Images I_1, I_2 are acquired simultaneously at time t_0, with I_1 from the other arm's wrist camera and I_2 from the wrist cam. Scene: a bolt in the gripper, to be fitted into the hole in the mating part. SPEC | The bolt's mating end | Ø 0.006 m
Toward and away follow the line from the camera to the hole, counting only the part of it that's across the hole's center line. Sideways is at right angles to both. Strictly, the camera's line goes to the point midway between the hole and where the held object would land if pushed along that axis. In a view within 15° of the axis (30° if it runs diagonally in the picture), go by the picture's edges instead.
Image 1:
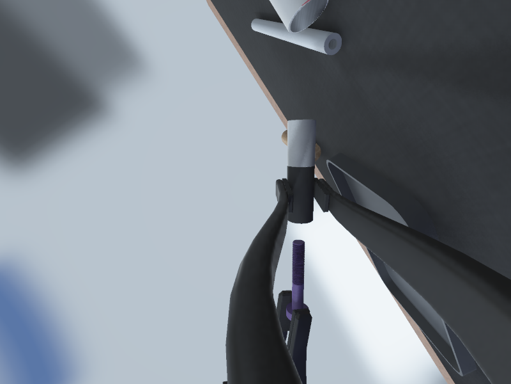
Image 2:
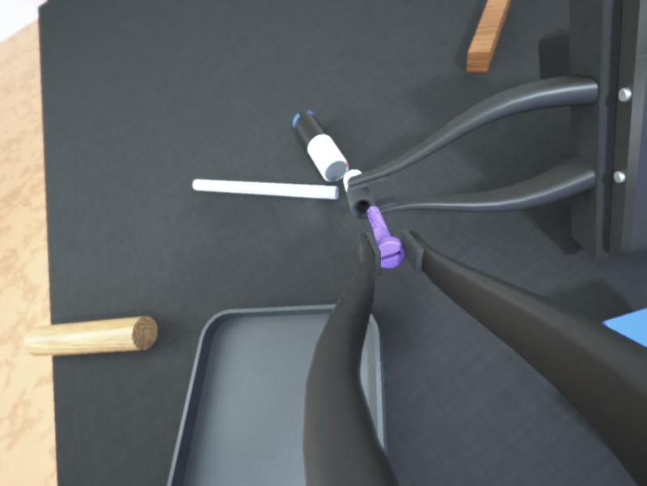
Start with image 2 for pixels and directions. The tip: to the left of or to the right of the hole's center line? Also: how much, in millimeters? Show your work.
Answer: Tip at [372, 211], hole at [363, 208]
Gap along the axis ≈ 9.8 mm
Pushed straight in, it lands at [369, 204]
Its miss has a component of 7.6 px to the right
Scale that way ≈ 2.04 px/mm
Offset = 7.6 / 2.04 = 3.7 mm
Answer: 3.7 mm right
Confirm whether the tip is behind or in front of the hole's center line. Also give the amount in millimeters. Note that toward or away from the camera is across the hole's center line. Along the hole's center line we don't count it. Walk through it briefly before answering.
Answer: Image 2: tip at [372, 211], hole at [363, 208]
Image 1: tip at [298, 241], hole at [299, 219]
Let g be the gap along the axis, d the offset away from image 2's camera, and s the offset to the right in image 2
s ≈ 3.7 mm
In image 2 it looks 3.0 mm out along the axis: 0.4 g + 0.91 d - 0.03 s = 3.0
In image 1 it looks 10.5 mm out along the axis: 0.95 g - 0.05 d + 0.31 s = 10.5
Solving: g = 9.8 mm, d = -0.9 mm
Answer: 0.9 mm in front
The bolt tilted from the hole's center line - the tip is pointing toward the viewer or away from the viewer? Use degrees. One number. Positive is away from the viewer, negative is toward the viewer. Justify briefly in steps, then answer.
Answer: If it were straight, the bolt would be seen about 25° from end-on
It's seen about 25° from end-on
Its back end leans 25 - 25 = 0°
Answer: 0
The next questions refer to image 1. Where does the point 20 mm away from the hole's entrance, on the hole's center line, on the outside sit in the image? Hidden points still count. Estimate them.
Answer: [299, 257]
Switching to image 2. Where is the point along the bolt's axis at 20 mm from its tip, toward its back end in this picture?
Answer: [380, 230]
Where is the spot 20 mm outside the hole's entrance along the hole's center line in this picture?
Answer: [369, 225]
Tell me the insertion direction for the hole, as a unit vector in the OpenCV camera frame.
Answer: [-0.01, -0.47, 0.88]
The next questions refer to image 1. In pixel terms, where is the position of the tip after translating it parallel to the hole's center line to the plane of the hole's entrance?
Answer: [299, 222]
